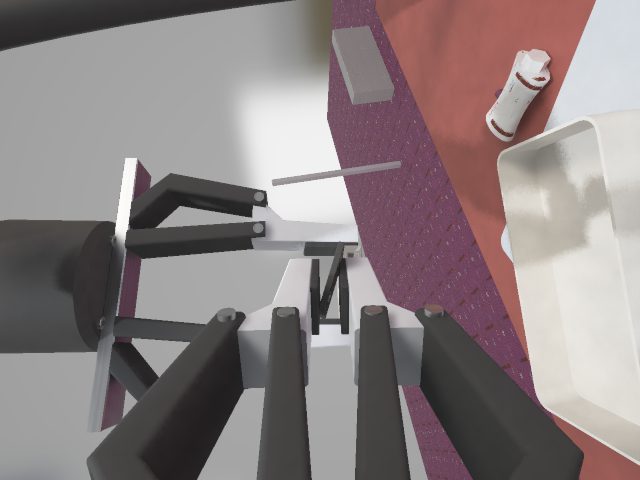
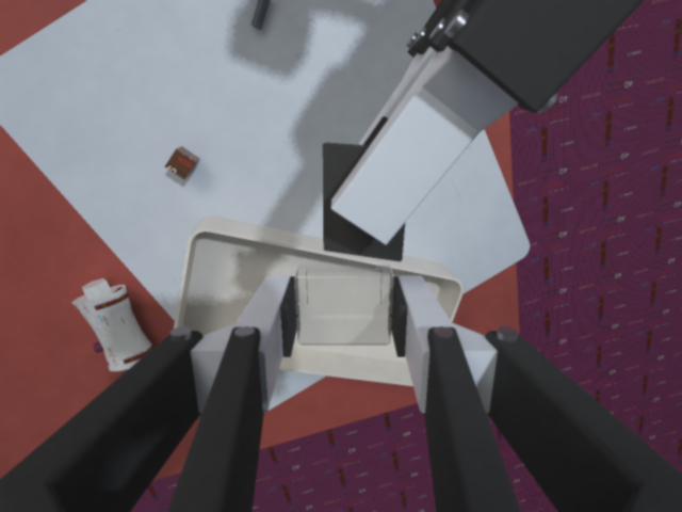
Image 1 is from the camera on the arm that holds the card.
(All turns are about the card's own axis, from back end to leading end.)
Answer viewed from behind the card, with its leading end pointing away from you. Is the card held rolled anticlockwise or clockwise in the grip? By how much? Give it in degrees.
17.8 degrees clockwise
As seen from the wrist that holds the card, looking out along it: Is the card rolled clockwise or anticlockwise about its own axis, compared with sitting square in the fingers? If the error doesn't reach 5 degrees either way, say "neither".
Clockwise
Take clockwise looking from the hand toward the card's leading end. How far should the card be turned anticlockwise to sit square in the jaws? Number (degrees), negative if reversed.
17.8
